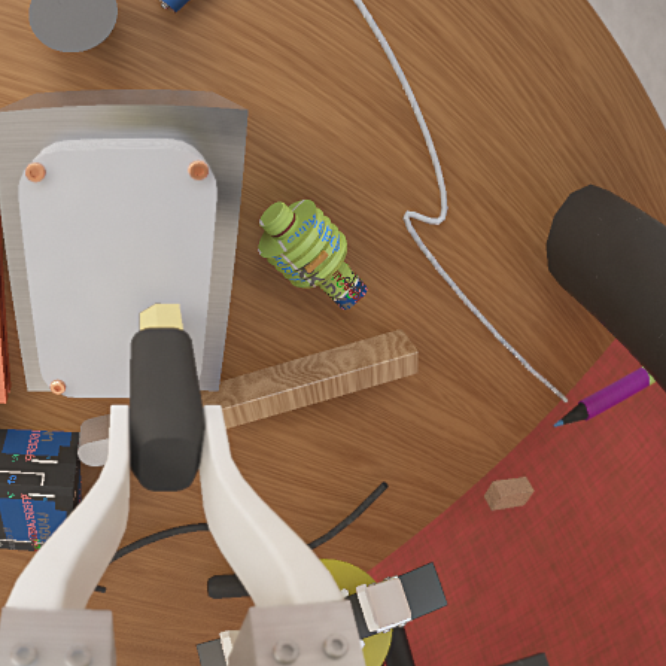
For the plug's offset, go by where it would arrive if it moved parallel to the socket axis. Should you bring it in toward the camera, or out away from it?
Out away from it

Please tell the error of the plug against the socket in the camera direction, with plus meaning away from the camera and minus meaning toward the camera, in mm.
-3 mm
